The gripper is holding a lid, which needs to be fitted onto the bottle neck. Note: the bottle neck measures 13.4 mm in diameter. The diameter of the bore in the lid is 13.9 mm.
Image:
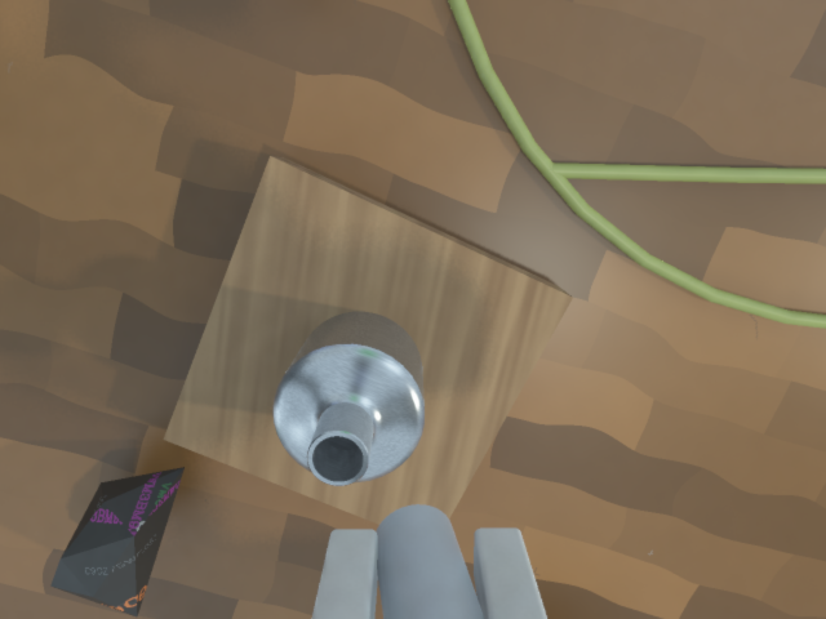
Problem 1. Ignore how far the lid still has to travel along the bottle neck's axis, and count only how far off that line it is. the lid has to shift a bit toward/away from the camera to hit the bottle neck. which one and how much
toward, 11 mm
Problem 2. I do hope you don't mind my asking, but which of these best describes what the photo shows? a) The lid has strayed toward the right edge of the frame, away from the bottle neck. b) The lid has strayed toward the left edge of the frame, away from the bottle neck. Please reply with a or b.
a
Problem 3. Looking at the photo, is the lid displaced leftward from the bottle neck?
No
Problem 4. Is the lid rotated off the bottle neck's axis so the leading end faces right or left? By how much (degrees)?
Left, 9.8°
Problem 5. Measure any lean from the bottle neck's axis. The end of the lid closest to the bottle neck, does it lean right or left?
It leans left.
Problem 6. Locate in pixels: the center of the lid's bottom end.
(413, 537)
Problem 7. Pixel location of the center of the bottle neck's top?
(337, 459)
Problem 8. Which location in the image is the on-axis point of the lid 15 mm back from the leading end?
(427, 597)
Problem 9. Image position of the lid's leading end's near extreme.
(418, 503)
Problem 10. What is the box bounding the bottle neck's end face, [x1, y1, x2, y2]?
[306, 431, 369, 486]
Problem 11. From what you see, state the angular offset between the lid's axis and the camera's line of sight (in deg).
42.3°
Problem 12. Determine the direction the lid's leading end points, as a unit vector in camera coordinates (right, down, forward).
[-0.17, -0.29, 0.94]
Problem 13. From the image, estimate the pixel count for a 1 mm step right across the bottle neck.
4.7
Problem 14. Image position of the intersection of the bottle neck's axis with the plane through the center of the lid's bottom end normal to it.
(332, 480)
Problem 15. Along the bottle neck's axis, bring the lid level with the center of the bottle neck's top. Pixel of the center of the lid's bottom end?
(413, 513)
